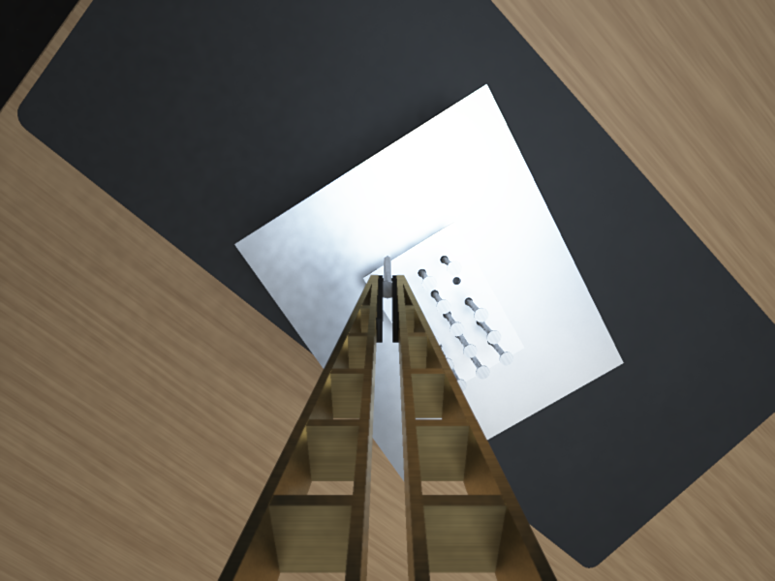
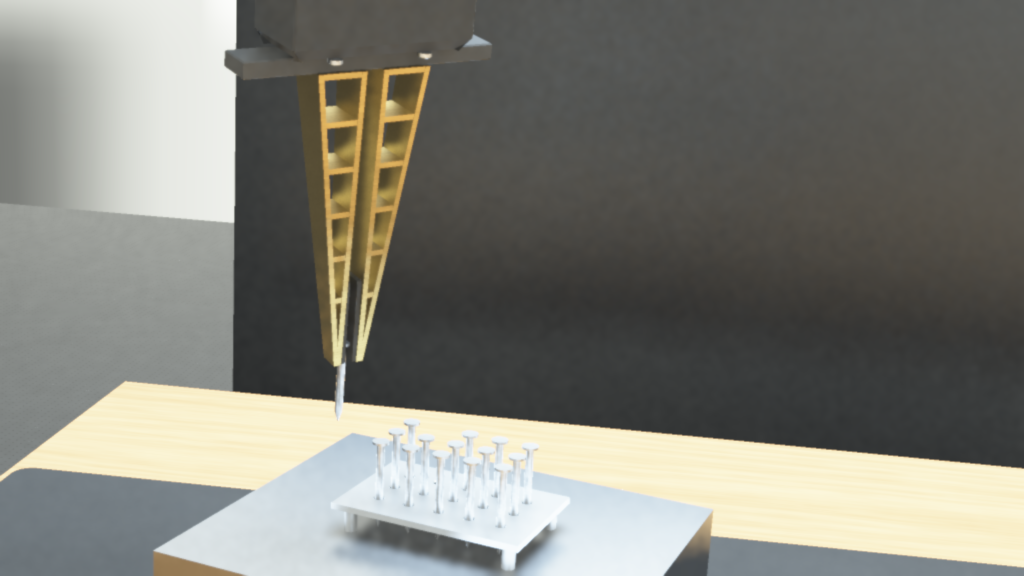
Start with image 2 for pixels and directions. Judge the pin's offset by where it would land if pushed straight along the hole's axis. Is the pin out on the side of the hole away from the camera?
No

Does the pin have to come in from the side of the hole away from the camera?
No

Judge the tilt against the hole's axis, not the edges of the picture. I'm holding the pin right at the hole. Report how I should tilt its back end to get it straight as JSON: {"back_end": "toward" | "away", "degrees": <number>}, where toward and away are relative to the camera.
{"back_end": "away", "degrees": 11}

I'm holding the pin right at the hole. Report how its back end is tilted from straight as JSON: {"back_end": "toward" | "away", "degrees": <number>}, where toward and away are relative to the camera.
{"back_end": "toward", "degrees": 11}

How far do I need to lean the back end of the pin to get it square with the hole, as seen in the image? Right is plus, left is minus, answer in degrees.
-2°

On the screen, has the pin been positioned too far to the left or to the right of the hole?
It has been positioned too far to the left.

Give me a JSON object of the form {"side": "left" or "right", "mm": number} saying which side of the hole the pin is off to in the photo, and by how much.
{"side": "left", "mm": 39.6}

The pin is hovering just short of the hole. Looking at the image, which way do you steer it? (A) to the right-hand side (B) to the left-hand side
A
